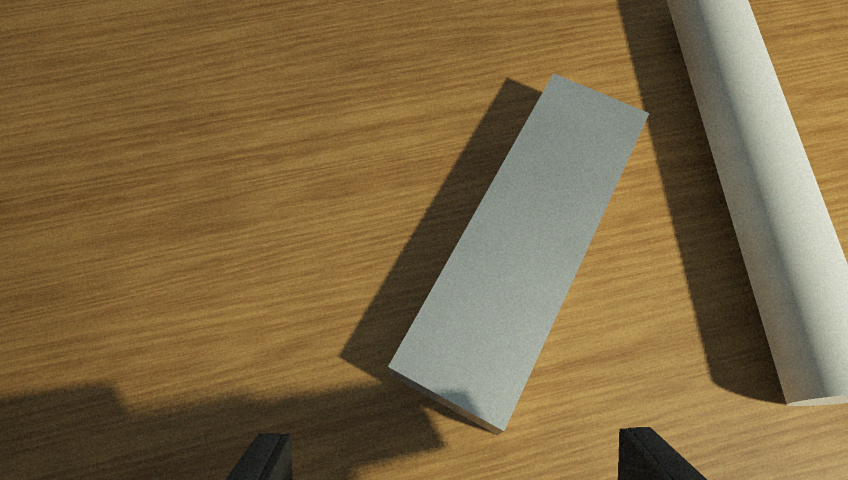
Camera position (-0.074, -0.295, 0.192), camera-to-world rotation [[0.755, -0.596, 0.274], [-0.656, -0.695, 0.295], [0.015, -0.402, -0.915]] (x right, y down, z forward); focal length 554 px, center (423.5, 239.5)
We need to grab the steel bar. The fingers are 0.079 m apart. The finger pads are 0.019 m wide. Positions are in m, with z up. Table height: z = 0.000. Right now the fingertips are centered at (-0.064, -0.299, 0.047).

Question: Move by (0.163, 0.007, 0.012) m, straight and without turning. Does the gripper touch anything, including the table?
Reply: No

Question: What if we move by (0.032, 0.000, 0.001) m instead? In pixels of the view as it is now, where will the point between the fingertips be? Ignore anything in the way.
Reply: (549, 379)

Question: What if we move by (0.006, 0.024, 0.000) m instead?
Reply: (410, 374)
